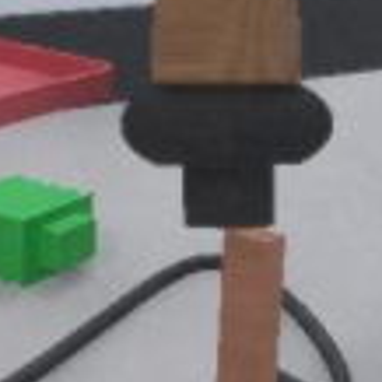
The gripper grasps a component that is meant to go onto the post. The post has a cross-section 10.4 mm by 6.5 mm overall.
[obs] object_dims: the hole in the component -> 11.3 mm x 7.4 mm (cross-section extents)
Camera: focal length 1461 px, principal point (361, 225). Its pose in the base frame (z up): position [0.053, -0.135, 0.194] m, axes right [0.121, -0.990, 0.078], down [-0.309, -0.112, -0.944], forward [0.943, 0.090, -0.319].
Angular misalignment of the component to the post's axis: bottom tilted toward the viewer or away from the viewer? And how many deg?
toward, 14°

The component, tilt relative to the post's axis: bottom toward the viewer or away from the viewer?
toward

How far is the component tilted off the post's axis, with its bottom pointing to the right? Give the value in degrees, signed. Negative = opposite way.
4

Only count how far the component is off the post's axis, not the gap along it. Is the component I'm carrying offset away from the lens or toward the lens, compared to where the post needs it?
It's offset toward the lens.

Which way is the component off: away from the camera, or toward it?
toward

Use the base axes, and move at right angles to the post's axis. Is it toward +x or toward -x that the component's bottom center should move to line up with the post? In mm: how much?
+x, 7.4 mm

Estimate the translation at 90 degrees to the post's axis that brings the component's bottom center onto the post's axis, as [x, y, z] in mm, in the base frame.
[7.4, -3.8, 0.0]

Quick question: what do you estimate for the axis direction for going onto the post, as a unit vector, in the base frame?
[0.00, 0.00, -1.00]

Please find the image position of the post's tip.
(254, 232)

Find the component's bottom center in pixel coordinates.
(229, 226)

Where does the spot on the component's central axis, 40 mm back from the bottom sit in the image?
(226, 16)

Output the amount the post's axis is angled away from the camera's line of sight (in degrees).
71°

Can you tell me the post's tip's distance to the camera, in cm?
28.9 cm

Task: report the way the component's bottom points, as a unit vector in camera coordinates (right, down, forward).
[0.01, 1.00, 0.08]

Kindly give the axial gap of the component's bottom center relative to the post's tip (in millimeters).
3.3 mm

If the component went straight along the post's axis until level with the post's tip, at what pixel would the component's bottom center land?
(228, 242)

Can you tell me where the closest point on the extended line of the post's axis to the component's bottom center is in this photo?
(255, 217)

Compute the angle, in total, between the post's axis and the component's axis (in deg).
15°
